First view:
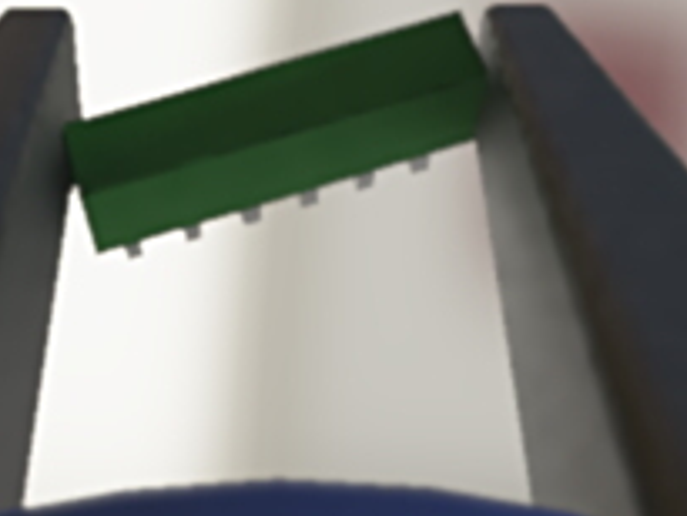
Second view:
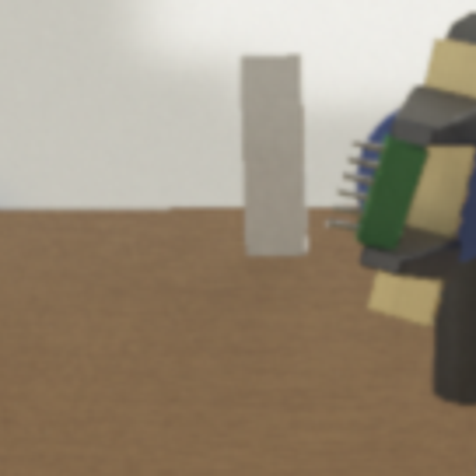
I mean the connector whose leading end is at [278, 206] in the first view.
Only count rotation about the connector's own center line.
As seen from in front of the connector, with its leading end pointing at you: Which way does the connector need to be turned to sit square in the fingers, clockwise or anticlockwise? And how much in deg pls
18° anticlockwise
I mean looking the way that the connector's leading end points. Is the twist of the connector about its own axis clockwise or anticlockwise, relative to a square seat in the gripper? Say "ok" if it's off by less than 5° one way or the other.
Anticlockwise
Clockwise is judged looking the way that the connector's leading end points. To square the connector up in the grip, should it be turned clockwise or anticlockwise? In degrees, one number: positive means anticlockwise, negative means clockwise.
-18
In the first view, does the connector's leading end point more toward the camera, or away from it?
Away
